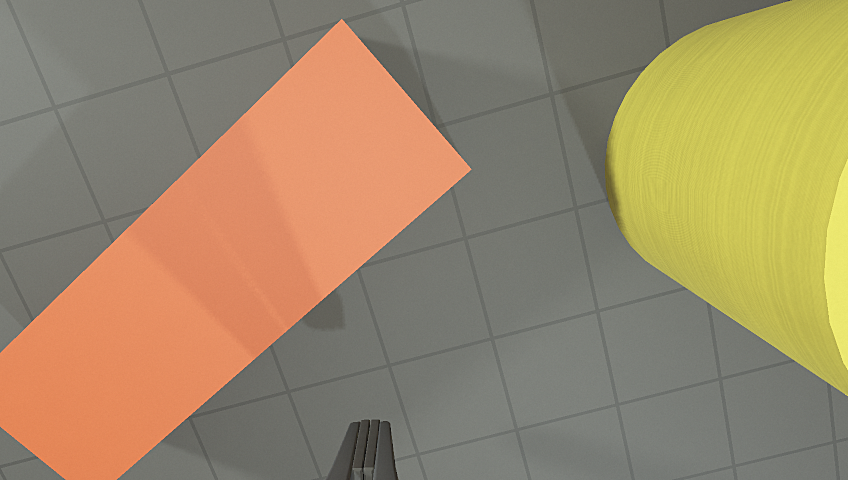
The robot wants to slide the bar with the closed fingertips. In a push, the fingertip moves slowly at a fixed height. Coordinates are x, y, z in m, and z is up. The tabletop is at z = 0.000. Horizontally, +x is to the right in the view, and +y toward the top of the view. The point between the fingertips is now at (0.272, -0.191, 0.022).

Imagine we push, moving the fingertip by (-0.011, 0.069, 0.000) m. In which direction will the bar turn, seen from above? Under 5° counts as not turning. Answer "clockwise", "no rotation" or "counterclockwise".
counterclockwise

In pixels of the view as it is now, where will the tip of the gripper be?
(317, 166)

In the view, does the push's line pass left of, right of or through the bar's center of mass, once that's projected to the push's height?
Right of it
